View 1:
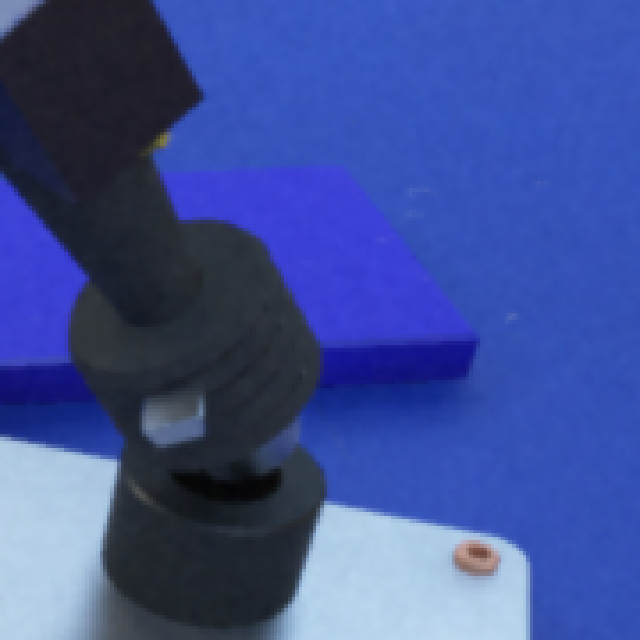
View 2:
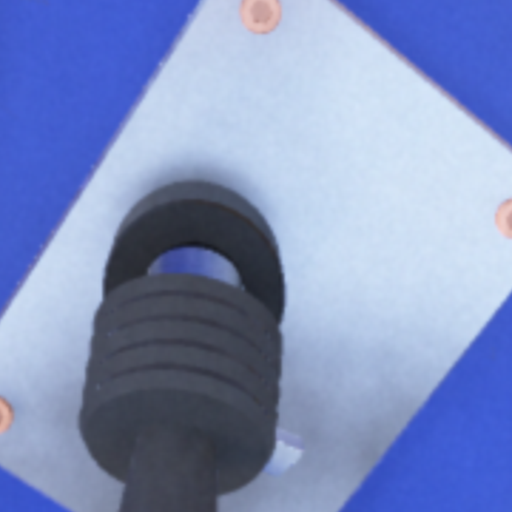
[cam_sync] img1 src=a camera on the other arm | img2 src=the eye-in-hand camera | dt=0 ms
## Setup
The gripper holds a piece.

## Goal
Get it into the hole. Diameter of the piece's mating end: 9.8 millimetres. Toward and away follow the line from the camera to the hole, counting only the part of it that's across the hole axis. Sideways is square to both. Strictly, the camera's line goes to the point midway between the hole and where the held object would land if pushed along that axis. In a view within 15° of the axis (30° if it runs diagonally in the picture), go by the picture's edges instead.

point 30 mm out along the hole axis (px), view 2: (189, 376)

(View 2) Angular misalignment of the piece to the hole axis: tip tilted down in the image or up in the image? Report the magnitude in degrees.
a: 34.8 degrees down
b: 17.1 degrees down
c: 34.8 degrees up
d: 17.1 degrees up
c

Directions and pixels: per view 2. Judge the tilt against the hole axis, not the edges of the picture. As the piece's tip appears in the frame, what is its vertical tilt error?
Tip tilted up
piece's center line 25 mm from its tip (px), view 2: (172, 483)
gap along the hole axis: 3 mm

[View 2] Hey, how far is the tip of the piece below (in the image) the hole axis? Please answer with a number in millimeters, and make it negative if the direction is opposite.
-2
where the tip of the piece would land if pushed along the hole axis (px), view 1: (244, 466)
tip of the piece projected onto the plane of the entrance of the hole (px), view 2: (195, 274)
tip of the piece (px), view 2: (195, 280)
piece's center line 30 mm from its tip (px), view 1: (116, 221)
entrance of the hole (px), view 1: (223, 468)

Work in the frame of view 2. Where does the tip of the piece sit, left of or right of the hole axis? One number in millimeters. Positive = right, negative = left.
0

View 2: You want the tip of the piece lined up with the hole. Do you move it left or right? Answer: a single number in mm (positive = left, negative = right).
0
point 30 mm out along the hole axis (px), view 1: (296, 182)
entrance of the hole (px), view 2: (194, 295)

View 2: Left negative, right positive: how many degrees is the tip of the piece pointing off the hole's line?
5.7°

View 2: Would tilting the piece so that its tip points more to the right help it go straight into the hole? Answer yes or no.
no
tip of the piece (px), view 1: (250, 441)
